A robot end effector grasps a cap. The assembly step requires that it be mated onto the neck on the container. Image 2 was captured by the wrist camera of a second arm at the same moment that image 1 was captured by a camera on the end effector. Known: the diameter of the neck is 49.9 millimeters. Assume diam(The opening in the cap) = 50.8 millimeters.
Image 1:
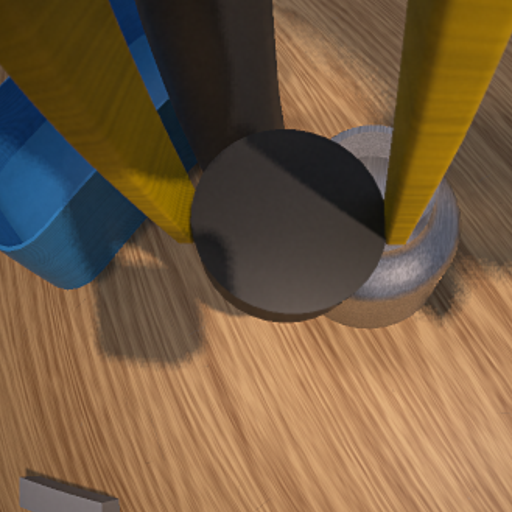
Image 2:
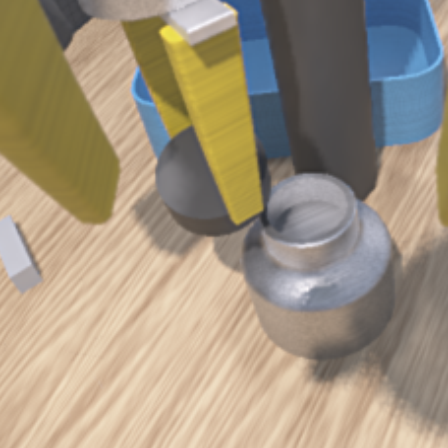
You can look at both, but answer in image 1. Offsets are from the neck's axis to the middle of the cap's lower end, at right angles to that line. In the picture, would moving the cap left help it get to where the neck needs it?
No
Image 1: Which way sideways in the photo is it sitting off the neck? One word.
left
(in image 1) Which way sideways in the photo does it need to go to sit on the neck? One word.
right
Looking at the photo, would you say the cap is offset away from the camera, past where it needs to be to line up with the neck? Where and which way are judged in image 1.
No
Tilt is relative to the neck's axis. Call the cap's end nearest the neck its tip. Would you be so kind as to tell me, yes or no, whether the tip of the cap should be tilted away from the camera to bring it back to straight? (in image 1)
No
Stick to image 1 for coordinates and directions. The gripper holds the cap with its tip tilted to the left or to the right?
The tip is tilted to the left.
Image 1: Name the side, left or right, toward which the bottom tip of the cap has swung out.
left
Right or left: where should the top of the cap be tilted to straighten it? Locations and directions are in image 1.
left
